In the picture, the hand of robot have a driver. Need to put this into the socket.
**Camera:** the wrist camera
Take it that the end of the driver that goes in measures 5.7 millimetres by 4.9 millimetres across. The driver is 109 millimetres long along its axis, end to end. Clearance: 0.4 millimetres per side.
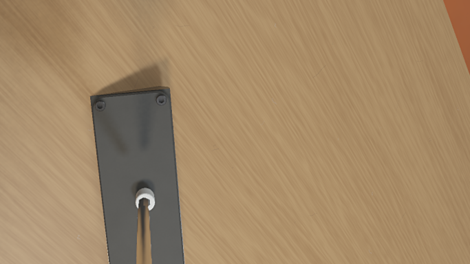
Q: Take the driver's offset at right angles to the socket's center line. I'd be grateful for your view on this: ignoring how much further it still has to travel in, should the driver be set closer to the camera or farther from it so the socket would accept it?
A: farther
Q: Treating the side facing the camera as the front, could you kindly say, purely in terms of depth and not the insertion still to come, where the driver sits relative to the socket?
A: In front of it
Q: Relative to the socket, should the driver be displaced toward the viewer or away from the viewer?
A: Away from the viewer
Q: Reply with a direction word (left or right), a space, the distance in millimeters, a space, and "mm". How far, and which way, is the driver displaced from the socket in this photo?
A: left 1.0 mm
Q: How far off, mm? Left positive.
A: 1.0 mm
